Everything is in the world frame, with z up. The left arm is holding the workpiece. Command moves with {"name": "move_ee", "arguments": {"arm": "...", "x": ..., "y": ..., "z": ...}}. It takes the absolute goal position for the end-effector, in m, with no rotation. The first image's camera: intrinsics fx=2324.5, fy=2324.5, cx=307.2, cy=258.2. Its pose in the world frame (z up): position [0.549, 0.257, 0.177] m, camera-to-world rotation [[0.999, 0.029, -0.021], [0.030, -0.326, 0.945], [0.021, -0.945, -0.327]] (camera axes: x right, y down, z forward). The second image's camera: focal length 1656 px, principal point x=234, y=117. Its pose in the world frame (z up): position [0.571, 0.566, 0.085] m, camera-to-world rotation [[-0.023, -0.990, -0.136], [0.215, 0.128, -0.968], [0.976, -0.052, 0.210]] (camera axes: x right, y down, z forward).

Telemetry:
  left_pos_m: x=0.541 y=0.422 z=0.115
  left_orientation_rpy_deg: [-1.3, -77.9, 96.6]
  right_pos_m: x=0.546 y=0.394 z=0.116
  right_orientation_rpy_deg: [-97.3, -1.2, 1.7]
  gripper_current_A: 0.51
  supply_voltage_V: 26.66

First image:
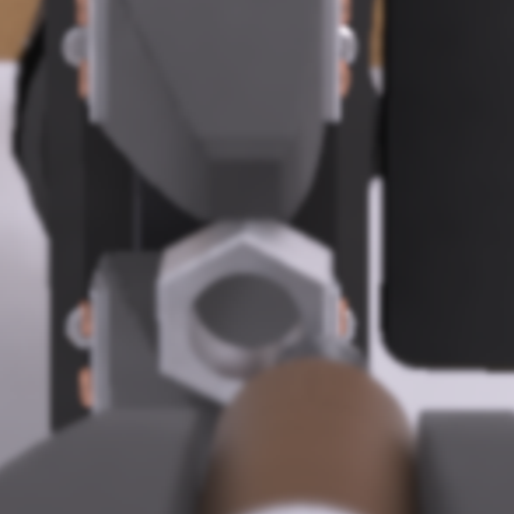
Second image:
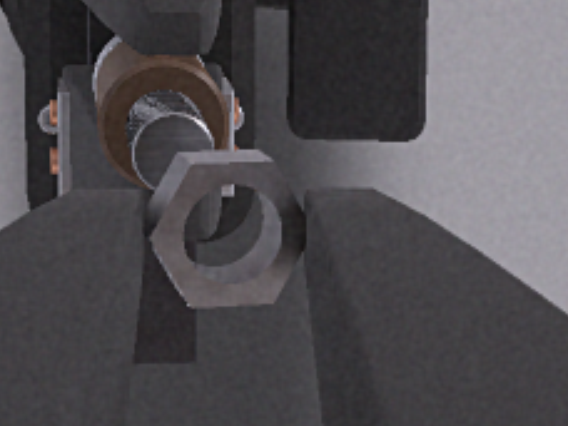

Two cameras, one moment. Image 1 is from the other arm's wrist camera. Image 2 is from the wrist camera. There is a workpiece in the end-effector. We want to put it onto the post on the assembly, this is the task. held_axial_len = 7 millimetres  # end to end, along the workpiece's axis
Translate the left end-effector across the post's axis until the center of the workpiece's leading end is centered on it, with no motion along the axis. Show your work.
Now at x=0.541 y=0.422 z=0.115
Move by x=0.006 y=0.000 z=-0.004
x: 0.541 + 0.006 = 0.547
y: 0.422 + 0.000 = 0.422
z: 0.115 - 0.004 = 0.111
Answer: {"name": "move_ee", "arguments": {"arm": "left", "x": 0.547, "y": 0.422, "z": 0.111}}
